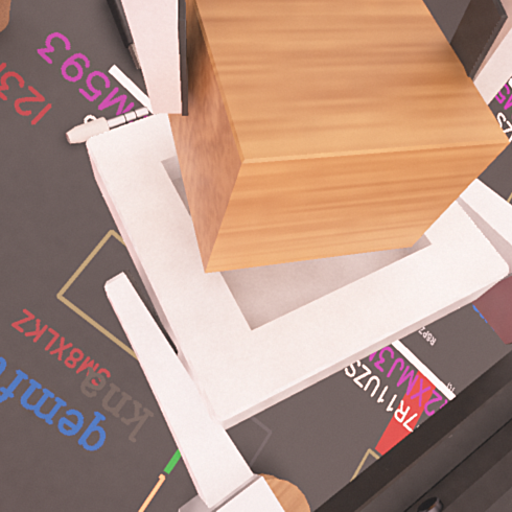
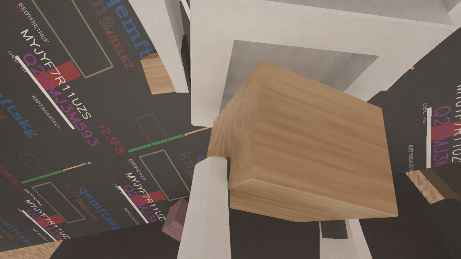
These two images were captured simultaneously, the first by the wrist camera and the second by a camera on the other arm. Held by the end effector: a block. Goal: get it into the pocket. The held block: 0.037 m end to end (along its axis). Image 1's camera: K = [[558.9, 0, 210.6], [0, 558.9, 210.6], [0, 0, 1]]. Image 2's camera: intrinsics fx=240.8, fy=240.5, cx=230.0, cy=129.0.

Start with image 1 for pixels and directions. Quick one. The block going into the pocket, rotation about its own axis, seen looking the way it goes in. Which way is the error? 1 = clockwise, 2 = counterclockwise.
1
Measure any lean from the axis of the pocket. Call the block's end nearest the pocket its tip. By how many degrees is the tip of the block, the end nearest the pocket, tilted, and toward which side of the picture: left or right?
5.9° to the left
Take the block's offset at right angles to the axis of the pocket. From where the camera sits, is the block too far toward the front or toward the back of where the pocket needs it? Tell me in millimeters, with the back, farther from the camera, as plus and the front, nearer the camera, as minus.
+2 mm
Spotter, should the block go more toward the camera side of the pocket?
Yes
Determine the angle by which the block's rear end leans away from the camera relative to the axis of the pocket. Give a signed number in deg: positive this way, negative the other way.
5.4
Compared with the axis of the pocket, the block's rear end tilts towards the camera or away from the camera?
away
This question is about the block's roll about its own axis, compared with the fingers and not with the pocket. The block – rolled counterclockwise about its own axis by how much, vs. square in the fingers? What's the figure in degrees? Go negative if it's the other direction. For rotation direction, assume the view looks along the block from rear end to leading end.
10.6
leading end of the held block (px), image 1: (281, 170)
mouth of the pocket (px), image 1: (292, 201)
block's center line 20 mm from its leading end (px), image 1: (308, 110)
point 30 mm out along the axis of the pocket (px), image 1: (317, 122)
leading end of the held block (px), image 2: (286, 114)
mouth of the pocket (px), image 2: (283, 91)
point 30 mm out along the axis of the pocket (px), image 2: (291, 163)
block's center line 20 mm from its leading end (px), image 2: (283, 161)
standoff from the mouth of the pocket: 8 mm
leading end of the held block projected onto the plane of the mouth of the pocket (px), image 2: (284, 97)
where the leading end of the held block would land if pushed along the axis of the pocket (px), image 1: (276, 189)
